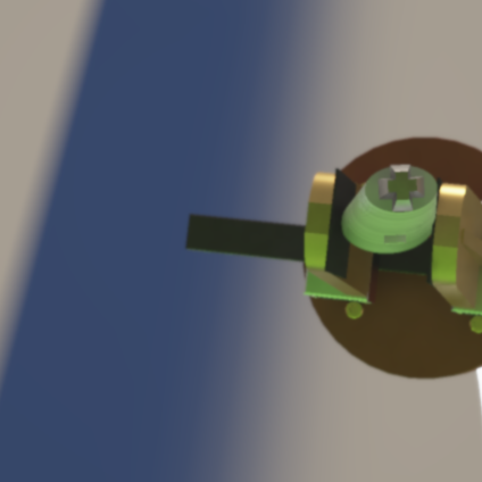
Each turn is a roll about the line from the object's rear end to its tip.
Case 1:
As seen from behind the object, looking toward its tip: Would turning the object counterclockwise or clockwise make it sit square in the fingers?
counterclockwise
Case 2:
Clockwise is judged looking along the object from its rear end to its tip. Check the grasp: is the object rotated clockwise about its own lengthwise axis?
yes
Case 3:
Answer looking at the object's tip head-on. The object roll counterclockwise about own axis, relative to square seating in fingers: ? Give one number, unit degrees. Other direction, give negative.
9
